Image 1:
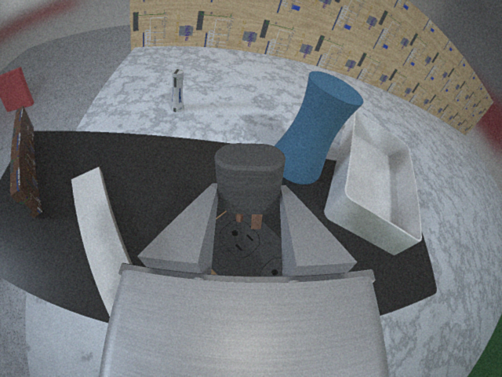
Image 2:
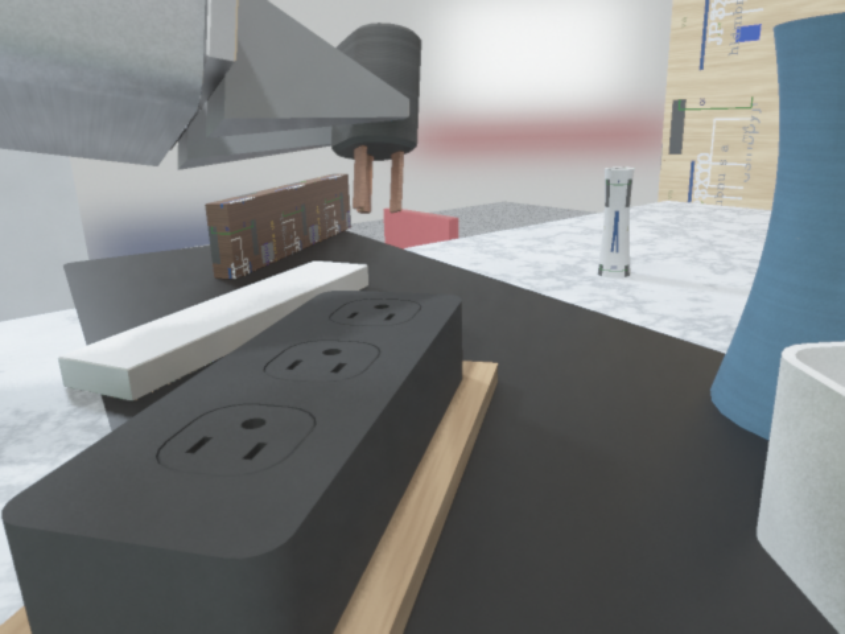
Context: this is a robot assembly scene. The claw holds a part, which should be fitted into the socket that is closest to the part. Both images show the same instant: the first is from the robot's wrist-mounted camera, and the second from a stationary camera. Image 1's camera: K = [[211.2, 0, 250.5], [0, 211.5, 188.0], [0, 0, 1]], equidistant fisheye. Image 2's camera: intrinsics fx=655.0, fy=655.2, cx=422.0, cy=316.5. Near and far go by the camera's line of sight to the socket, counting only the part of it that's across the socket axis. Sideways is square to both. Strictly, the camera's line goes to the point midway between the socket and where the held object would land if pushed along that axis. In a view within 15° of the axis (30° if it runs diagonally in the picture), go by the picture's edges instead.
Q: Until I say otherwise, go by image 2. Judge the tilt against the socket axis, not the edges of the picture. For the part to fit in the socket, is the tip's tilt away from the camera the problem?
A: No
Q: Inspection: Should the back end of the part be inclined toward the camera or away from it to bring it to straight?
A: The back end should be inclined 14.4° toward the camera.
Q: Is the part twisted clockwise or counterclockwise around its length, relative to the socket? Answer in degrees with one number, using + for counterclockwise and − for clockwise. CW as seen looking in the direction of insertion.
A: 41.8
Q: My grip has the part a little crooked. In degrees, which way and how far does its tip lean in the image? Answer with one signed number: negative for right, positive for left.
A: 5.4°
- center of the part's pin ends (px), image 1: (248, 220)
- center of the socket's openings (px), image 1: (239, 238)
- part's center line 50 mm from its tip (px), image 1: (249, 159)
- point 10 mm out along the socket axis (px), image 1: (242, 233)
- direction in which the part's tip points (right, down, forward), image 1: [-0.03, 0.71, 0.70]
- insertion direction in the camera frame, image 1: [-0.22, 0.56, 0.80]
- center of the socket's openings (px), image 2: (376, 311)
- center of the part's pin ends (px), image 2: (370, 211)
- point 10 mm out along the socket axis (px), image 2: (374, 282)
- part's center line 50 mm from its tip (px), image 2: (377, 53)
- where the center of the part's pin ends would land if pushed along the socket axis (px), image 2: (376, 311)
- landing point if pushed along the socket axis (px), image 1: (239, 237)
